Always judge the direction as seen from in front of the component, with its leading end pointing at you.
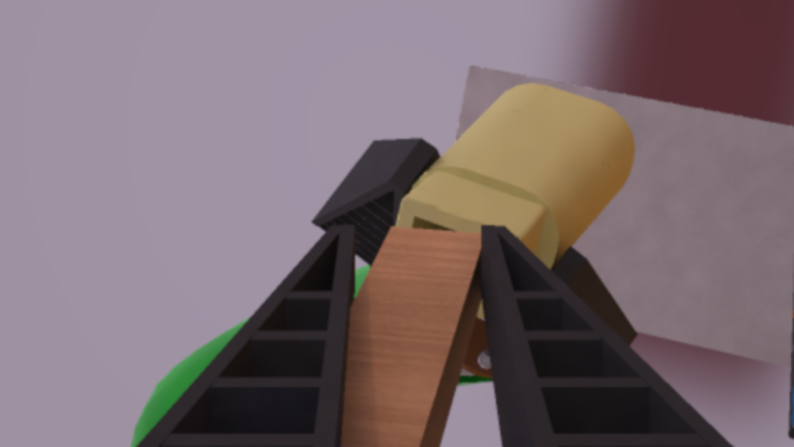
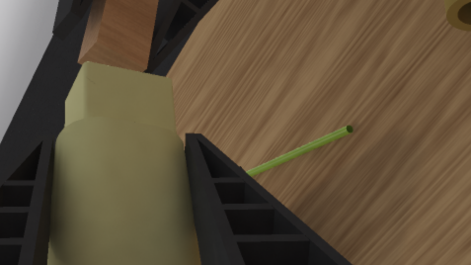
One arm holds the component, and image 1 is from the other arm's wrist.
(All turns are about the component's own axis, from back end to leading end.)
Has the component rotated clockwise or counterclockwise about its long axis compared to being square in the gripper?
Counterclockwise
